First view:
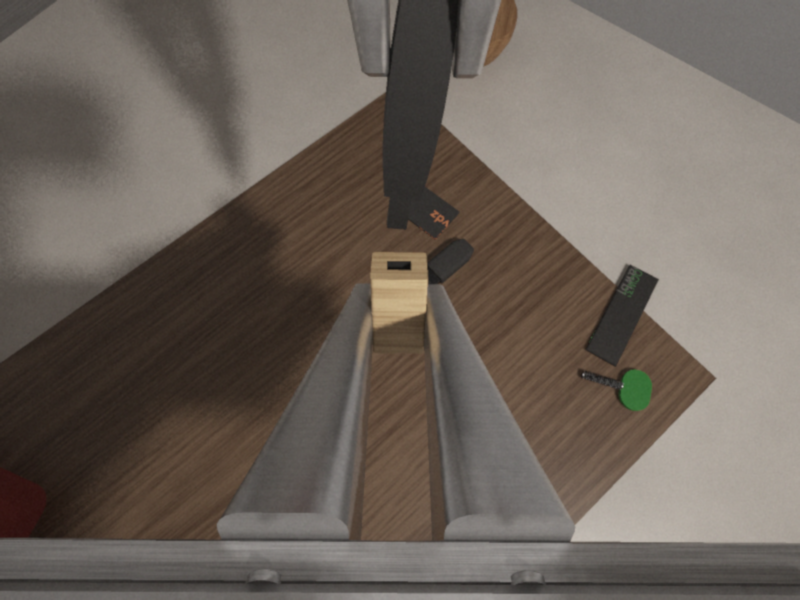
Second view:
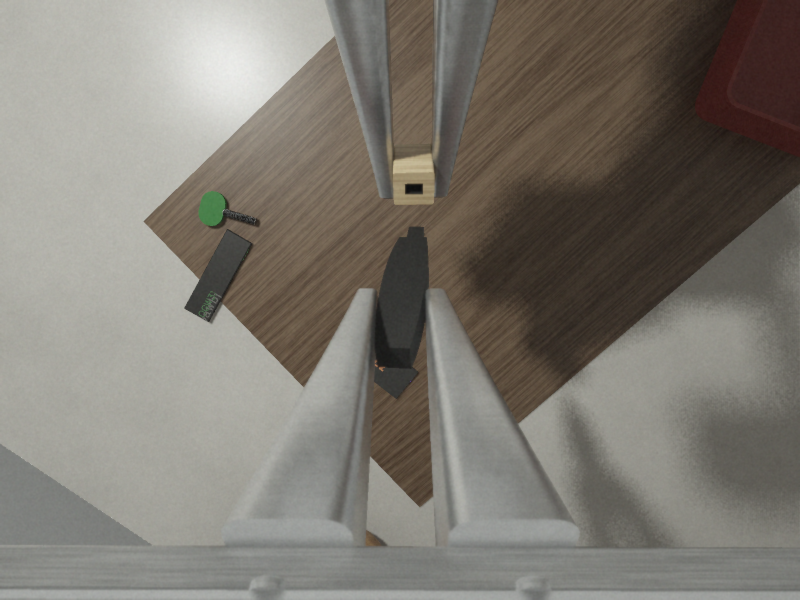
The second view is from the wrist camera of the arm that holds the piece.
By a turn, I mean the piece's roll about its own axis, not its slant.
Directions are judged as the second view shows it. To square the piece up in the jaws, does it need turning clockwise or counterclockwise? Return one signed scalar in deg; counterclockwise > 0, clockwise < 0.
-4

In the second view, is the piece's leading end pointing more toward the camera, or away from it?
Away

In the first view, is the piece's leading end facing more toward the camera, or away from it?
Away
